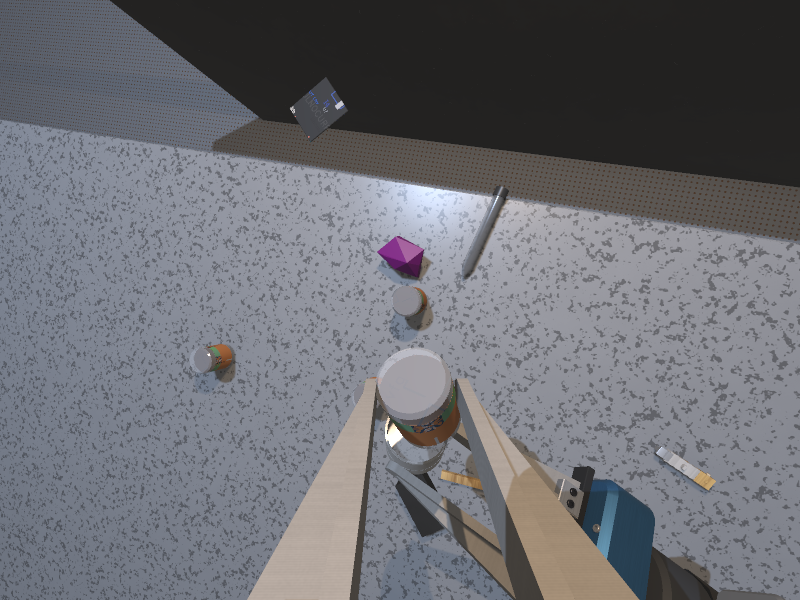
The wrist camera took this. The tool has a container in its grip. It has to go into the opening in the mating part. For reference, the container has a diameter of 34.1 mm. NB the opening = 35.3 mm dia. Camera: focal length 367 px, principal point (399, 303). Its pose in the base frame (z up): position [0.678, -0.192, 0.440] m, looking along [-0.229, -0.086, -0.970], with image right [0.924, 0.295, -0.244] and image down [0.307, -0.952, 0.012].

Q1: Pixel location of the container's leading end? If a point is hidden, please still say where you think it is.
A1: (429, 416)
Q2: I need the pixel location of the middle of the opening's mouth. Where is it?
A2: (416, 431)
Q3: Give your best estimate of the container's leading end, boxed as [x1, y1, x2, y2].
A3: [402, 390, 457, 446]
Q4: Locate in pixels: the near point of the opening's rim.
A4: (411, 461)
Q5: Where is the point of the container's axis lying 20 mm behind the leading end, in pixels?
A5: (422, 402)
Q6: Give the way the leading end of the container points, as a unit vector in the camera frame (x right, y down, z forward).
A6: [0.23, 0.59, 0.77]
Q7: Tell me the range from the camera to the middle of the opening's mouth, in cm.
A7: 23.4 cm
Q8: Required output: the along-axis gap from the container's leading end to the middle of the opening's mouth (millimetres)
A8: 29.4
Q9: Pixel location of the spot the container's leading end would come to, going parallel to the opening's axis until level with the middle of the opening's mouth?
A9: (425, 435)
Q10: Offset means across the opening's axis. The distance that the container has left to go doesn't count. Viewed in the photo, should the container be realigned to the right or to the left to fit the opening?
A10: Left
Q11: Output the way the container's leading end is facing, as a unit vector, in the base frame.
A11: [0.22, -0.56, -0.80]
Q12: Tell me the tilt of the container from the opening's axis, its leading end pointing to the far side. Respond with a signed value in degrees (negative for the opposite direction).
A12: 3
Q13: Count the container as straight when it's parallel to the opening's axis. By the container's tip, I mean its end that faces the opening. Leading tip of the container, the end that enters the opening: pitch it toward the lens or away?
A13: Toward the lens
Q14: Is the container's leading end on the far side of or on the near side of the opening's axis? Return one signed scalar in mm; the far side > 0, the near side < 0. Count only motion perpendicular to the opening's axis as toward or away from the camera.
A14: -1.3
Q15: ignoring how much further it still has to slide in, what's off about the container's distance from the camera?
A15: it's too close
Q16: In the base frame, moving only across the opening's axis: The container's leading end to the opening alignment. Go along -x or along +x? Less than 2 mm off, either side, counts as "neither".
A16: -x
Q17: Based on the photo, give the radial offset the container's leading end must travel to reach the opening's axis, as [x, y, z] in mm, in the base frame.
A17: [-6.0, 0.1, -0.1]
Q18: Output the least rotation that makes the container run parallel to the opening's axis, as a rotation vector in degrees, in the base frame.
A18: [-6, 9, -8]
